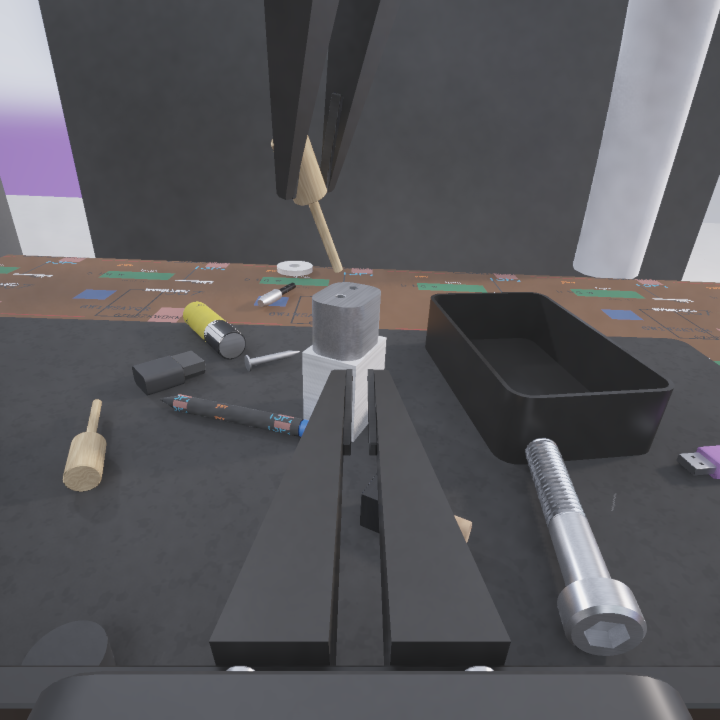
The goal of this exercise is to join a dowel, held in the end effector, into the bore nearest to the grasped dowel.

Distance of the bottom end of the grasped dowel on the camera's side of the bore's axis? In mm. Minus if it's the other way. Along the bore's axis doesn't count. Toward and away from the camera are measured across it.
-1.1
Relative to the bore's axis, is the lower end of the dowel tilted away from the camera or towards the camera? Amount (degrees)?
17° away
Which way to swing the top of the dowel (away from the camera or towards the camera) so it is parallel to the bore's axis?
Away
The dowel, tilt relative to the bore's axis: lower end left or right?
Right
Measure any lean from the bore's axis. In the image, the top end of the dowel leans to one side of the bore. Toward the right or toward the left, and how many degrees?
Toward the left, 18°
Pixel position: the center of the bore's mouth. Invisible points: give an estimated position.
x=340, y=296
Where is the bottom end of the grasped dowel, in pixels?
x=338, y=269
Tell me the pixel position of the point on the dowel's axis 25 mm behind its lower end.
x=321, y=225
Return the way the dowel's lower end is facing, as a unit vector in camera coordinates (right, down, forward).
[0.27, 0.68, 0.68]
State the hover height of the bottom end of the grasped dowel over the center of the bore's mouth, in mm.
13.4
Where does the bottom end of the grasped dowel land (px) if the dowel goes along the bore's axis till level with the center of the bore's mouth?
x=337, y=295
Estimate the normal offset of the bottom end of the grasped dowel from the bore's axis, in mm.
1.7
